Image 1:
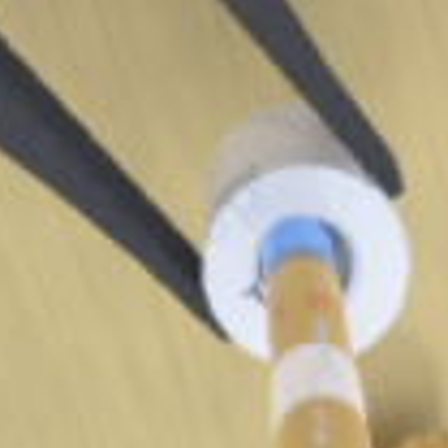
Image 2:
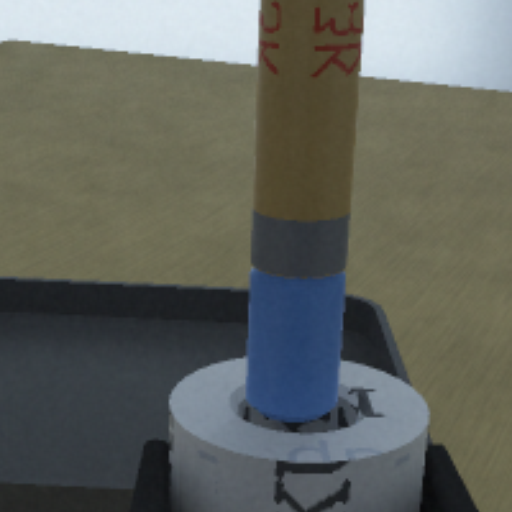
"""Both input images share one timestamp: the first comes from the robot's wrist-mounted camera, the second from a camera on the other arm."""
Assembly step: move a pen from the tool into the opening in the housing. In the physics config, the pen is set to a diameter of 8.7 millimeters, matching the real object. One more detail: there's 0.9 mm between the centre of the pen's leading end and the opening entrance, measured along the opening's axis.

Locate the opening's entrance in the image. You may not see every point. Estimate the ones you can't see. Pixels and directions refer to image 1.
[306, 269]

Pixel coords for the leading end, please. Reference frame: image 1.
[296, 248]

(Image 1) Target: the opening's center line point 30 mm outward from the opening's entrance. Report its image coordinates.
[317, 347]

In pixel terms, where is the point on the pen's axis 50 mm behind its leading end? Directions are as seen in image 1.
[315, 388]

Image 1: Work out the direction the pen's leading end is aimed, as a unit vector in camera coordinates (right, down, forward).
[-0.02, -0.43, 0.90]

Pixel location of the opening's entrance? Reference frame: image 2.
[298, 403]

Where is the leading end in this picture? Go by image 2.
[290, 407]

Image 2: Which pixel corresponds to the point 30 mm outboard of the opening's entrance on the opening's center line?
[315, 92]

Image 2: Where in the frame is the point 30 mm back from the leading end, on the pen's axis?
[307, 87]

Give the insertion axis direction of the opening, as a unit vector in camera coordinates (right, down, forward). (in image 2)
[-0.01, 0.92, 0.39]

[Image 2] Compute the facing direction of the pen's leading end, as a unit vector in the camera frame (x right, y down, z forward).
[-0.01, 0.92, 0.39]

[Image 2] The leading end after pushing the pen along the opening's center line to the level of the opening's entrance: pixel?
[290, 415]

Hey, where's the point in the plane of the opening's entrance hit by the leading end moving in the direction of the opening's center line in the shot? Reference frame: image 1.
[296, 246]

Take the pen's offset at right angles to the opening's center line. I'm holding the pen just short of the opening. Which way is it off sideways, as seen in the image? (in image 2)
Left.

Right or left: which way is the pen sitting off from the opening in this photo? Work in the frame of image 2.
left

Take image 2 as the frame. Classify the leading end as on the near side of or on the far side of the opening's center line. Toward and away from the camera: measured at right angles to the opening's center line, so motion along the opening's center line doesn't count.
Near side
